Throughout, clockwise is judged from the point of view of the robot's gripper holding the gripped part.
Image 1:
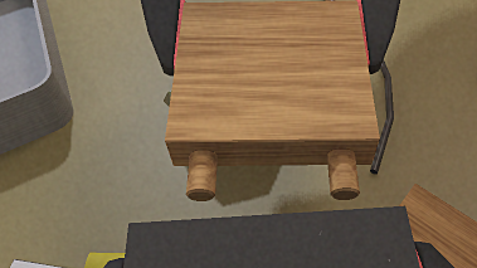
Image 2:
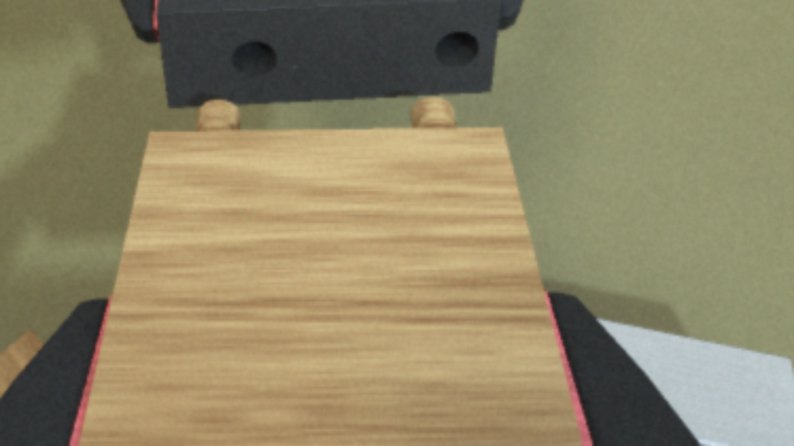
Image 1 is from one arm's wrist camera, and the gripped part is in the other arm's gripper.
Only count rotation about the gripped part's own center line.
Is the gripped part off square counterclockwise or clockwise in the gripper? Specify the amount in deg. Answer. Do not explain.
0°
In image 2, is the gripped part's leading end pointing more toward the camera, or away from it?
Away
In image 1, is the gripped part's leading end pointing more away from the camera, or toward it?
Toward
